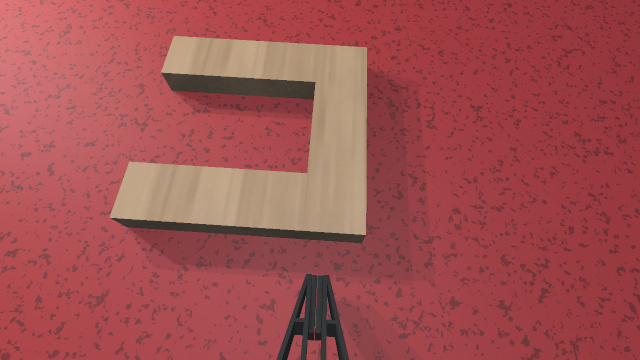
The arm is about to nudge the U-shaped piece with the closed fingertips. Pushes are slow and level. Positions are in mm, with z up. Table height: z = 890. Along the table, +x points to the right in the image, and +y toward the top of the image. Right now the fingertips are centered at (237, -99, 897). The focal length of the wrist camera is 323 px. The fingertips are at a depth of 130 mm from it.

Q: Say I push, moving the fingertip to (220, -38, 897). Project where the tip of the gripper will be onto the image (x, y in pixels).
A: (281, 146)

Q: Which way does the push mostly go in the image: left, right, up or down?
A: up

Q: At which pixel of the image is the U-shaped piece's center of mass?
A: (273, 130)

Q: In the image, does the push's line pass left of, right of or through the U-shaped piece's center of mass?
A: Through it

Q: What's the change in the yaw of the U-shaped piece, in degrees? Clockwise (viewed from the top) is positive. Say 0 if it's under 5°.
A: 0
